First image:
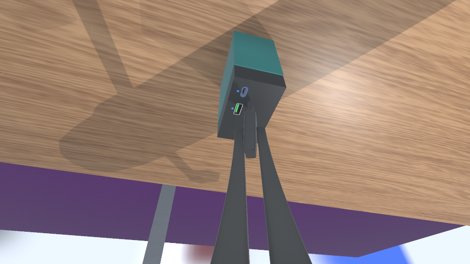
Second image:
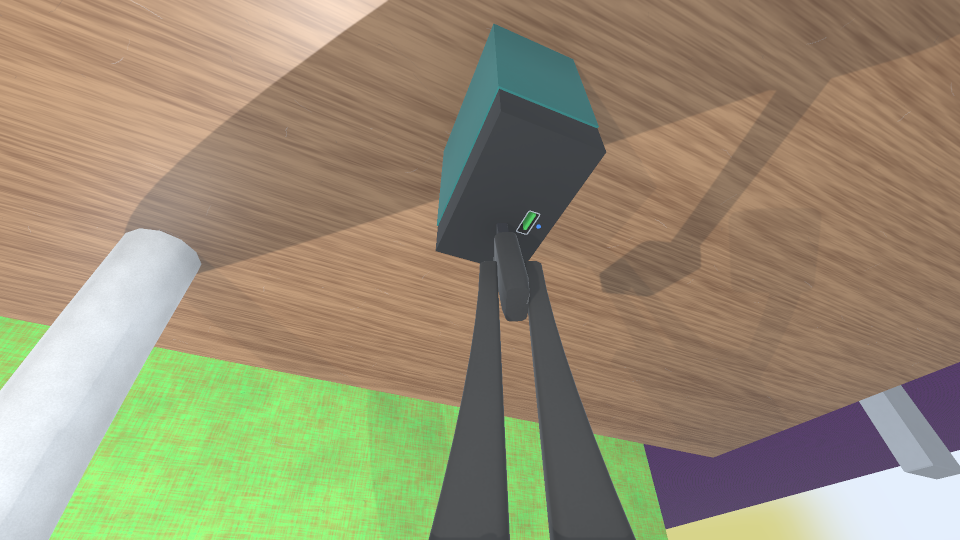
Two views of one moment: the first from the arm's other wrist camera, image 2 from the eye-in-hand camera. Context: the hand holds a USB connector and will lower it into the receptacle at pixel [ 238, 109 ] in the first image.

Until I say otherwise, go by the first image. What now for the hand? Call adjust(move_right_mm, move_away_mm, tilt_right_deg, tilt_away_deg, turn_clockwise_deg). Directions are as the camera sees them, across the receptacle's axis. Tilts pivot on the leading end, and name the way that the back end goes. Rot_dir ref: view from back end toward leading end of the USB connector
adjust(-11.3, 5.4, 4, -10, 22)
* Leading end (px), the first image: (250, 105)
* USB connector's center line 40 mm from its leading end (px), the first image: (250, 146)
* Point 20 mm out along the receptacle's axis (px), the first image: (238, 125)
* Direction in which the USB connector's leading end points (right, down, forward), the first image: [0.05, -0.85, 0.53]
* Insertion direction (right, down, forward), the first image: [0.00, -0.74, 0.67]
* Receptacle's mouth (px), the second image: (527, 222)
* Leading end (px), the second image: (501, 234)
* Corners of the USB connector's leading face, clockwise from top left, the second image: (496, 222), (506, 222), (505, 245), (495, 245)
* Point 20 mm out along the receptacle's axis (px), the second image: (531, 255)
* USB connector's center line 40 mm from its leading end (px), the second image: (514, 293)
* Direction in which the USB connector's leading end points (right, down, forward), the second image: [-0.08, -0.61, 0.79]
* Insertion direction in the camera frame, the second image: [0.00, -0.74, 0.67]
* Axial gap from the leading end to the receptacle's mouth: 0.23 cm
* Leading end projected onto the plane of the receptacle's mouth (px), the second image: (501, 230)
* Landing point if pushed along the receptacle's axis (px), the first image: (250, 103)
